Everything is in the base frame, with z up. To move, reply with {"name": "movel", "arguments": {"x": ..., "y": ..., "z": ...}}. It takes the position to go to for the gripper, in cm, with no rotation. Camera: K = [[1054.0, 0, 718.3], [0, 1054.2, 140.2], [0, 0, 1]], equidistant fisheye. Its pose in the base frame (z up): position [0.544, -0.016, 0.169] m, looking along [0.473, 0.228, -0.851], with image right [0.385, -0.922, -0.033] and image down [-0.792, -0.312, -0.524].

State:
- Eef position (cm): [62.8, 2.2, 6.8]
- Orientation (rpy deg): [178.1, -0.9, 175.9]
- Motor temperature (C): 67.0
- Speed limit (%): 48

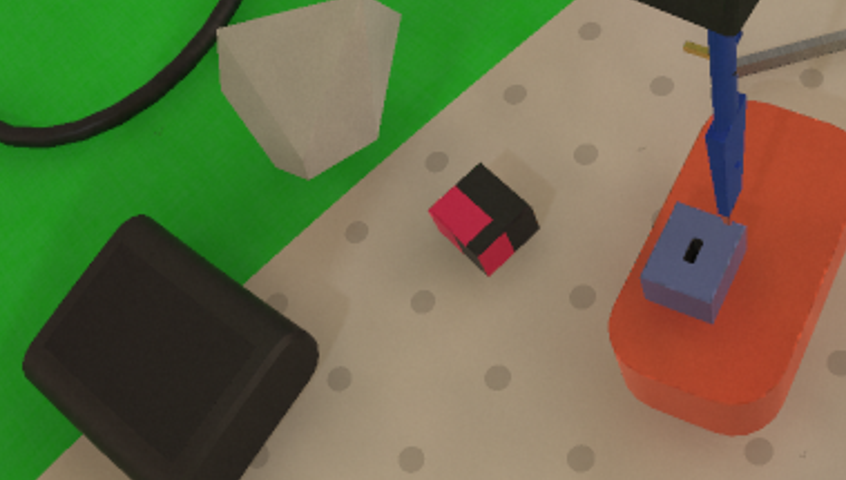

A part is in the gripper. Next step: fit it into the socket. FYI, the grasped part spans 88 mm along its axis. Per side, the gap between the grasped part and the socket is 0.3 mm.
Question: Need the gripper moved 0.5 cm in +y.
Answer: {"name": "movel", "arguments": {"x": 62.8, "y": 2.7, "z": 6.8}}
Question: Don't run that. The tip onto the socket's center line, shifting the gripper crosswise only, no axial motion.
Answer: {"name": "movel", "arguments": {"x": 62.1, "y": 2.7, "z": 6.8}}
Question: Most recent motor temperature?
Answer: 67.0 C
